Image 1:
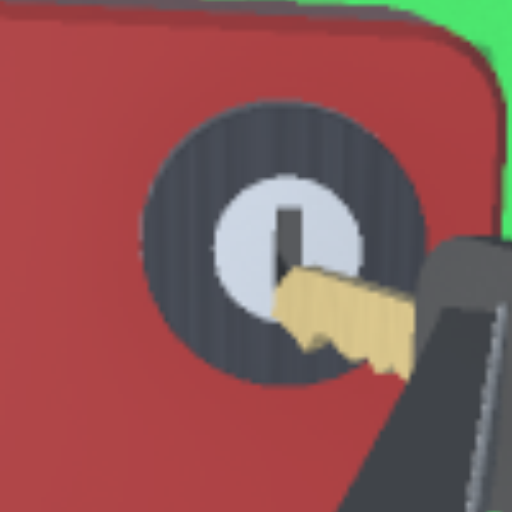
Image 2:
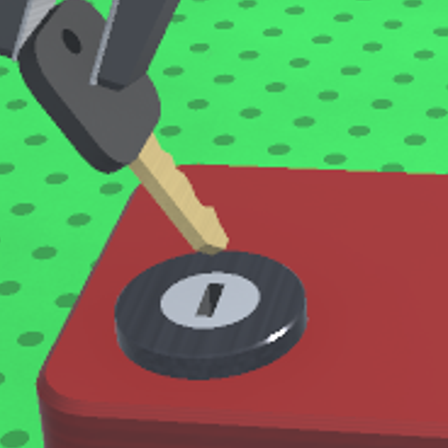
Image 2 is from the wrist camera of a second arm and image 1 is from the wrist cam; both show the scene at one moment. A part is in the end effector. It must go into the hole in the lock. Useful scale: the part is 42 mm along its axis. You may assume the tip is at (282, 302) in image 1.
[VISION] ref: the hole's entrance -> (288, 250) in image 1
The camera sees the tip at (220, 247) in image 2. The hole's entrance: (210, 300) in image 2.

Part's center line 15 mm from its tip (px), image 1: (390, 339)
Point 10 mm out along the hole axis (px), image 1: (300, 273)
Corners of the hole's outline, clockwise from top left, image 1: (275, 206), (301, 207), (300, 294), (274, 293)
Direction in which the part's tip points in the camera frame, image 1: [-0.74, -0.31, 0.60]
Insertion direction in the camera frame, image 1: [-0.25, -0.37, 0.90]
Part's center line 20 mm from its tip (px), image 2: (137, 142)
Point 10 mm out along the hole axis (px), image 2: (205, 240)
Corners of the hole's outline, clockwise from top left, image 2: (208, 283), (225, 284), (212, 317), (194, 316)
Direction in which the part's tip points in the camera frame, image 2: [0.56, 0.79, 0.25]
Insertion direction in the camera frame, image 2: [0.03, 0.91, 0.41]
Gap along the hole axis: 6.8 mm
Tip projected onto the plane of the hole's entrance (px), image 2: (223, 287)
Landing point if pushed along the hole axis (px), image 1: (275, 286)

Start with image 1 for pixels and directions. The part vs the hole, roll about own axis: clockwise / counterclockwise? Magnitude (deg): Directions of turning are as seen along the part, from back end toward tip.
2° clockwise

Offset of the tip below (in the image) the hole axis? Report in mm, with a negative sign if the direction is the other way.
3.4

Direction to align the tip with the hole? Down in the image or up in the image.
Up

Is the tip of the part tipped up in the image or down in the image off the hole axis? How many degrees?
3° up

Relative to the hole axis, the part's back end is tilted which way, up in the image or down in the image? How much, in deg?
3° down

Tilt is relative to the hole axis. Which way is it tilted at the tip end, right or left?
left

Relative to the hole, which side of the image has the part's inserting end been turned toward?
Left

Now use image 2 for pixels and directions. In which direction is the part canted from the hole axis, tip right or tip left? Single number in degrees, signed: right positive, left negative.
31

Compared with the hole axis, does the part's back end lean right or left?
Left

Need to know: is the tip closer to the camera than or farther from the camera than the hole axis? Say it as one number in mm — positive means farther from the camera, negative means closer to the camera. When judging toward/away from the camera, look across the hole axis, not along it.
3.0

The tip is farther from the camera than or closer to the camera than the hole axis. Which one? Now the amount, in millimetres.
3.0 mm farther
